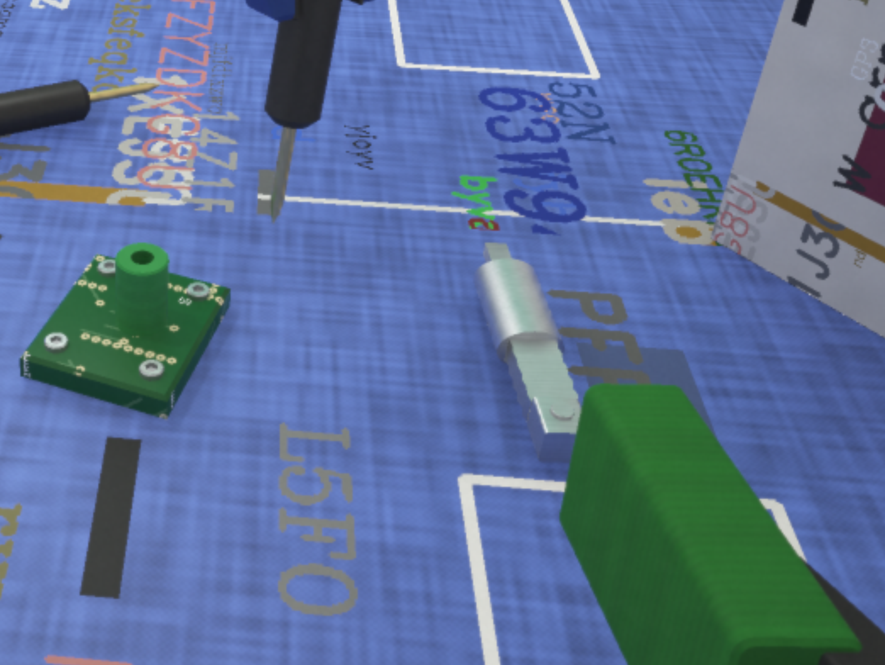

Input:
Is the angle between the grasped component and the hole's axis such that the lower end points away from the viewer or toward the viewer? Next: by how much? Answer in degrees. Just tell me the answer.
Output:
toward, 11.7 degrees

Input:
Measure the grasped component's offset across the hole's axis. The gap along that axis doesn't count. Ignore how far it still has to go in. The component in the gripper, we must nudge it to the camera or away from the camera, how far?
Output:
To the camera, 8 mm.

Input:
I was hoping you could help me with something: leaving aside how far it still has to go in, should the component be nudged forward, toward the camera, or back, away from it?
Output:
forward

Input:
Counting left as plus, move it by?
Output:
26 mm

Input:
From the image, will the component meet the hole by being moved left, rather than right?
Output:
Yes

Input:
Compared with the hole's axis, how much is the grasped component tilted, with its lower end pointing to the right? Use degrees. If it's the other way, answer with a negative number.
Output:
-5.4

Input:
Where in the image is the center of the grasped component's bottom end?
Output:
[273, 222]

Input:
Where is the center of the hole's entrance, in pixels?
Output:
[142, 257]

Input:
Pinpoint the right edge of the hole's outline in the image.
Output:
[153, 258]

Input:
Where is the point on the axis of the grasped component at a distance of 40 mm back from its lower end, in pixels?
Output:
[306, 31]

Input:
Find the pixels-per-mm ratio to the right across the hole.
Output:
5.0

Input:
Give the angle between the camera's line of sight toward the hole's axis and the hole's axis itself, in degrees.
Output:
53.0 degrees

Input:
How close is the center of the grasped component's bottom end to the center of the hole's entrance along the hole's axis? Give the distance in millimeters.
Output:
5 mm

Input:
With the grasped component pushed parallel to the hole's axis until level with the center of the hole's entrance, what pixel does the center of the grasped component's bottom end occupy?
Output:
[271, 241]

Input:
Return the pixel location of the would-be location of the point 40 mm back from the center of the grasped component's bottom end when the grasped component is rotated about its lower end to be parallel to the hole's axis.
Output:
[288, 45]
